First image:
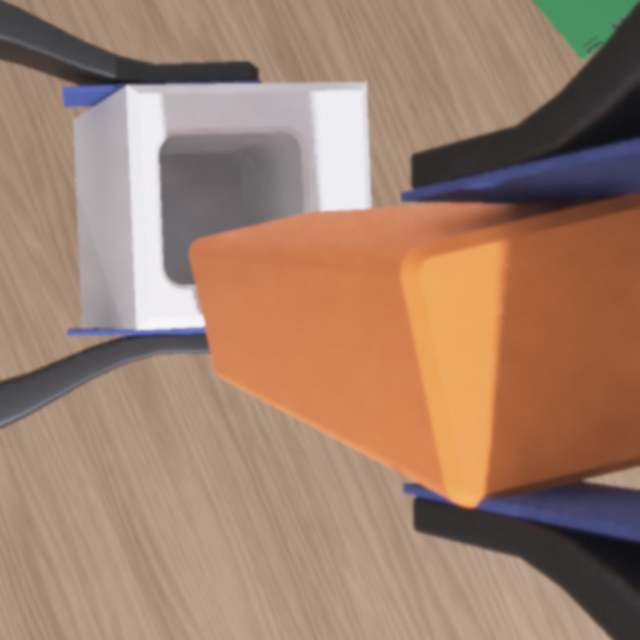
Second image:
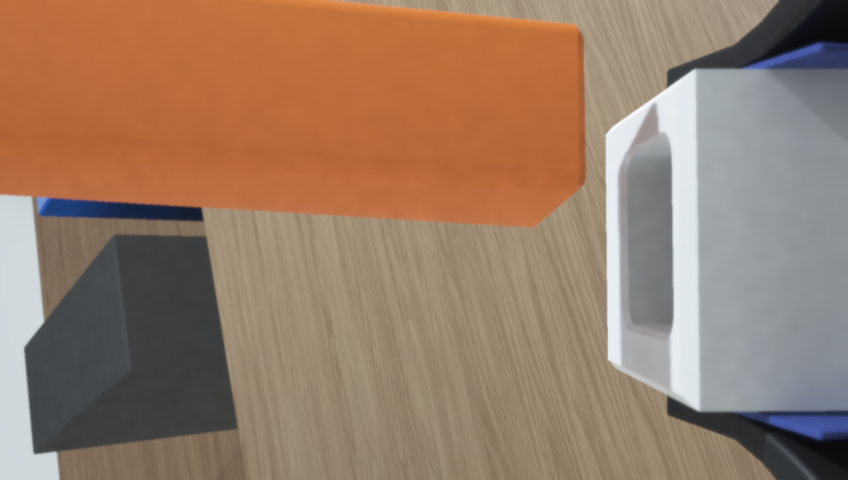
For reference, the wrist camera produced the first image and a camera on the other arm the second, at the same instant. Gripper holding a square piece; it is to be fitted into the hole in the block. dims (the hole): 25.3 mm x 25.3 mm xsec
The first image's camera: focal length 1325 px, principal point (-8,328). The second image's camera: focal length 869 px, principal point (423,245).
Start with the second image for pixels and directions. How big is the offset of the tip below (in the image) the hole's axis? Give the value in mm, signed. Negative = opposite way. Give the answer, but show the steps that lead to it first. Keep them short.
Tip at (560,132), hole at (644,238)
Gap along the axis ≈ 11.4 mm
Pushed straight in, it lands at (640,132)
Its miss has a component of 106.3 px up in the image
Scale that way ≈ 7.17 px/mm
Offset = 106.3 / 7.17 = 14.8 mm
Final answer: -14.8
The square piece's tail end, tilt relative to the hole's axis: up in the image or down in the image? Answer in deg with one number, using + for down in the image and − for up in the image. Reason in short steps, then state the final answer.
Tip at (560,132)
50 mm back along its center line: (195,103)
If it were straight, that would be at (203,134)
The difference has a component of 26.5 px up in the image
At about 7.4 px/mm, that's 26.5 / 7.4 = 3.6 mm
Its tail end leans asin(3.6 / 50) = 4° that way, so its tip points down in the image
Final answer: -4
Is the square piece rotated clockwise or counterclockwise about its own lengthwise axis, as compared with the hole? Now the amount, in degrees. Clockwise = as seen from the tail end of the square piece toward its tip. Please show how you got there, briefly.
Across its tip, its midline runs from (559,63) to (560,203)
Matched to the hole, that would run from (563,59) to (556,206)
So it's rolled about 11° counterclockwise
Final answer: Counterclockwise, 11°
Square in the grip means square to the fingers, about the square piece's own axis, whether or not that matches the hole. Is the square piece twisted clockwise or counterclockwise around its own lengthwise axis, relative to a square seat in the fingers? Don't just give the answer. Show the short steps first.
Across its tip, its midline runs from (559,63) to (560,203)
Square in the fingers, that would run from (564,58) to (555,206)
So it's rolled about 13° counterclockwise
Final answer: Counterclockwise
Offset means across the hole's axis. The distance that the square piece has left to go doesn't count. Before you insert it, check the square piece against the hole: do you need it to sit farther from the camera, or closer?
Closer
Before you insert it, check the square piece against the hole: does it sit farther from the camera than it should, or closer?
Farther
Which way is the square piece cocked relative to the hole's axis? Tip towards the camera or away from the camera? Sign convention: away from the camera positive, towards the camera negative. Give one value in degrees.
+8
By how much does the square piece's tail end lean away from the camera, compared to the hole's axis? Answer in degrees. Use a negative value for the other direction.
-8
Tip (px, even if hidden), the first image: (270,295)
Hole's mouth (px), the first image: (234,207)
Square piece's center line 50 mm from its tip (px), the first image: (371,315)
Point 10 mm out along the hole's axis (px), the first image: (256,202)
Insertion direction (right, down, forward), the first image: [-0.17, -0.01, 0.99]
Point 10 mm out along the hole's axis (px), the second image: (572,238)
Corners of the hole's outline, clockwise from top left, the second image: (621,158), (669,133), (672,337), (623,323)
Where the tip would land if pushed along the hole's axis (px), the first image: (245,296)
